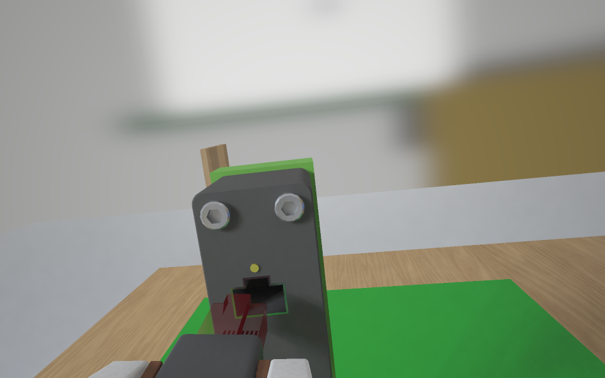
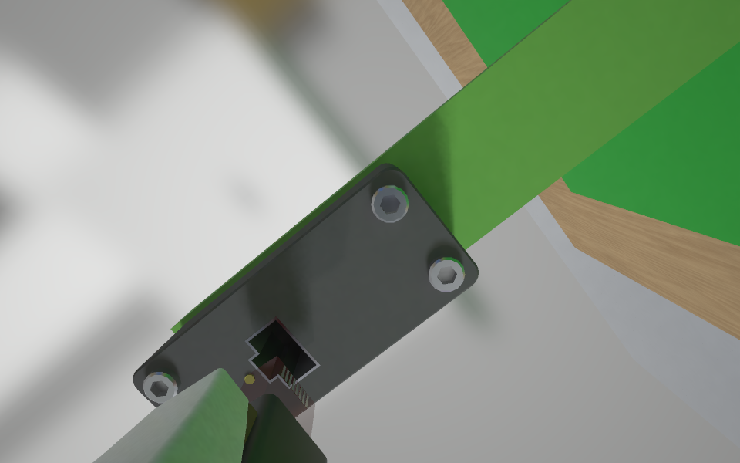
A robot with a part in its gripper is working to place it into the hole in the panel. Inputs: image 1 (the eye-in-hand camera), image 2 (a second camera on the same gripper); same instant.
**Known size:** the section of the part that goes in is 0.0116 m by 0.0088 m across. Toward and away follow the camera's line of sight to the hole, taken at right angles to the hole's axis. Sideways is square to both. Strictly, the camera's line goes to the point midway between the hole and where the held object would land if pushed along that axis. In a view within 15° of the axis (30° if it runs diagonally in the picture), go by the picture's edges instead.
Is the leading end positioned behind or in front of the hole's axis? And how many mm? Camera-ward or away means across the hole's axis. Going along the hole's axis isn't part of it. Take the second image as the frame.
2 mm behind

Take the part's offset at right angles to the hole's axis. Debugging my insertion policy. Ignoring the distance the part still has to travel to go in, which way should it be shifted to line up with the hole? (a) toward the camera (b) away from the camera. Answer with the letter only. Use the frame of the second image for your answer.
a

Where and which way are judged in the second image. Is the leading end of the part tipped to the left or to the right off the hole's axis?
Left

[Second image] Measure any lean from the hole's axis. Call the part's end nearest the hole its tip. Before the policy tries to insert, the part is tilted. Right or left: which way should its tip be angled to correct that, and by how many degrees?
Right, 3 degrees

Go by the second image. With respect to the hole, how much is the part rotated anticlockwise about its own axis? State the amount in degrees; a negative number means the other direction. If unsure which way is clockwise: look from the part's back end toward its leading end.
-6

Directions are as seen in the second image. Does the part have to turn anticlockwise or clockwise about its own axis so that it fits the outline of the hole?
Anticlockwise
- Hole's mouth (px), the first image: [259, 300]
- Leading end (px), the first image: [240, 316]
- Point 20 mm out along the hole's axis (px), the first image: [246, 355]
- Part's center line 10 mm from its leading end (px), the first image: [229, 346]
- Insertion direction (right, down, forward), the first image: [0.00, -0.19, 0.98]
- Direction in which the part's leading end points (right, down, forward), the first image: [0.04, -0.22, 0.97]
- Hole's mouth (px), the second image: [282, 353]
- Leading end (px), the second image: [281, 388]
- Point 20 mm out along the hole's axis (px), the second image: [255, 416]
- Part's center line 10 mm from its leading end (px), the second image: [271, 425]
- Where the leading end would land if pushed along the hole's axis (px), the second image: [289, 367]
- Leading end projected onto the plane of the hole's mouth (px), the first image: [246, 298]
